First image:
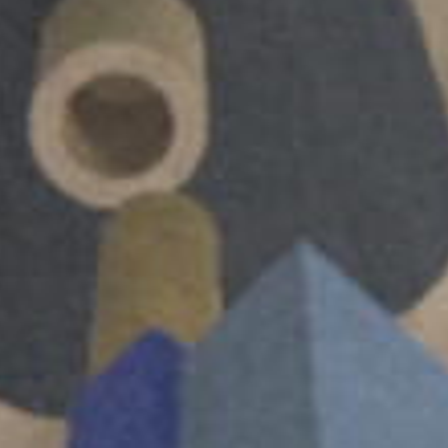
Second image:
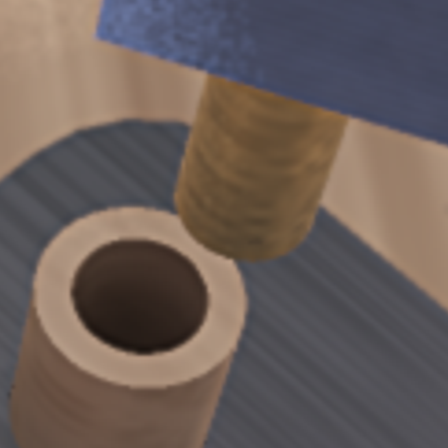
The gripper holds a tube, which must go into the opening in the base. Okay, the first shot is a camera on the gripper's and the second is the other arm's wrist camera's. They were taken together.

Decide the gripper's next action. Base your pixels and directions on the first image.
Shift the tube 2.5 mm to the left and 2.4 mm toward the viewer. Then slide it straight in.
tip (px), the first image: [159, 244]
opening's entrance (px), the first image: [118, 125]
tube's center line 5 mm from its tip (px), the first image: [157, 291]
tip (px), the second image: [244, 201]
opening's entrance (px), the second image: [140, 295]
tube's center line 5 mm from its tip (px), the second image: [264, 139]
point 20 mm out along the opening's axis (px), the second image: [208, 40]
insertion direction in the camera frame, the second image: [-0.03, 0.49, 0.87]
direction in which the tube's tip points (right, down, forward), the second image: [-0.02, 0.46, 0.89]
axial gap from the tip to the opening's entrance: 10.0 mm
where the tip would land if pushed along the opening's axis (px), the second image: [208, 319]
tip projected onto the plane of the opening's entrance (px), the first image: [160, 165]

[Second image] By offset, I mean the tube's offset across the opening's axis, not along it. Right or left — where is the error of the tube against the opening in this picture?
Right

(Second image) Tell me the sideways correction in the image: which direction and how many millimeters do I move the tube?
Left, 3.4 mm
